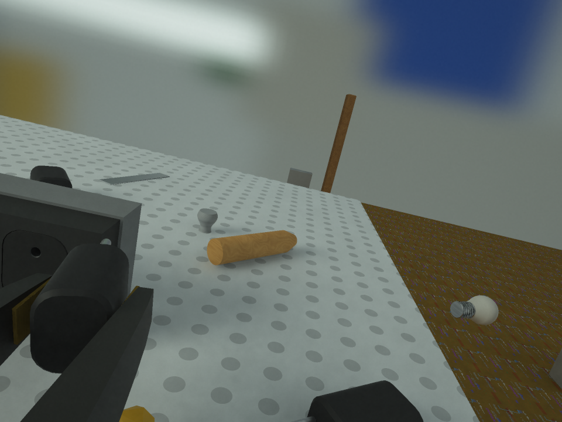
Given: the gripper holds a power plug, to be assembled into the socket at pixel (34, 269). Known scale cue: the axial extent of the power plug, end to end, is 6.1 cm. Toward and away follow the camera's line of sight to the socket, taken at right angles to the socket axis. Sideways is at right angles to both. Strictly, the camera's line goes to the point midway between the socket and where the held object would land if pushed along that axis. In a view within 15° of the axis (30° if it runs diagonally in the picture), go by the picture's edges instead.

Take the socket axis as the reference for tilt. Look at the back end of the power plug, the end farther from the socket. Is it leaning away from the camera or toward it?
Toward it
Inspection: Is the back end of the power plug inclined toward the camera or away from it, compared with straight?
The back end is inclined 10.6° toward the camera.
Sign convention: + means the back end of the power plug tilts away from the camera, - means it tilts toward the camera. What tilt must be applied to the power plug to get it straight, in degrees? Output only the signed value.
+10.6
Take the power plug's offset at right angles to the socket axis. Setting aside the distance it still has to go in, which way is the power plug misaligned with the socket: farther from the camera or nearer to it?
Nearer
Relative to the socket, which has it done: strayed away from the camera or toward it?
toward
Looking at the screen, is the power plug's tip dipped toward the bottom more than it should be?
No
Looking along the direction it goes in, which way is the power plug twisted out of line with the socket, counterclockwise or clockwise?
It's twisted 4.0° counterclockwise out of line.
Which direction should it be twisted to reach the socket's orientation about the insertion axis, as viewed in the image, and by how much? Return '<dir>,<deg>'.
clockwise,4.0
